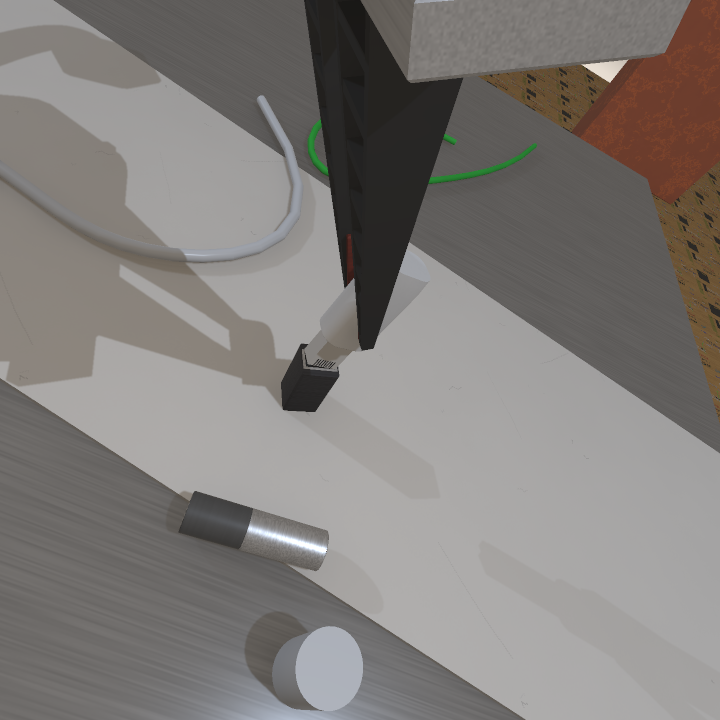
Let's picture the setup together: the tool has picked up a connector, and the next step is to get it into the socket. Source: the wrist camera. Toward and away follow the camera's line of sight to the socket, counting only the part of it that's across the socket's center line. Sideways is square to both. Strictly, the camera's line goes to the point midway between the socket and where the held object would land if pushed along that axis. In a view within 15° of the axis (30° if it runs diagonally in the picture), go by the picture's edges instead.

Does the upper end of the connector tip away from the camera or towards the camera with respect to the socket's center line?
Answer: Away
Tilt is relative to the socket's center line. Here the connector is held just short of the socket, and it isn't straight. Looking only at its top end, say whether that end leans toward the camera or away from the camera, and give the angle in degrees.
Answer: Away from the camera, 11°
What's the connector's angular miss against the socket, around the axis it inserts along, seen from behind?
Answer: 4 degrees counterclockwise
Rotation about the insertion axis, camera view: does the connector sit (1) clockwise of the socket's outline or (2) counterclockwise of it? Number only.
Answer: 2
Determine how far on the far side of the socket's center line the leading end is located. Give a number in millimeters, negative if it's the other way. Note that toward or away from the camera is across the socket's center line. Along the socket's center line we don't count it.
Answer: -12.3
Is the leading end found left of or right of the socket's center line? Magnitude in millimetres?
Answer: Left, 0.2 mm
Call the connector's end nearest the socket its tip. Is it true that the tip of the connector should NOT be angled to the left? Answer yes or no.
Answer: yes
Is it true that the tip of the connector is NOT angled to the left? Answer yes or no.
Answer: no
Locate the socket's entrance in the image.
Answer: [319, 360]
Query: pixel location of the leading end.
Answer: [319, 359]
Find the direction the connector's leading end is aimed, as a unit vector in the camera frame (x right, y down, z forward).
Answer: [-0.57, 0.57, 0.60]
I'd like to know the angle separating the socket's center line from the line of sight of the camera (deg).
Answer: 38 degrees
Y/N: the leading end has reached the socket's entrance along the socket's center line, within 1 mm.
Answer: No
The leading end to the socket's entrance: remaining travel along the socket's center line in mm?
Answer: 15.9 mm
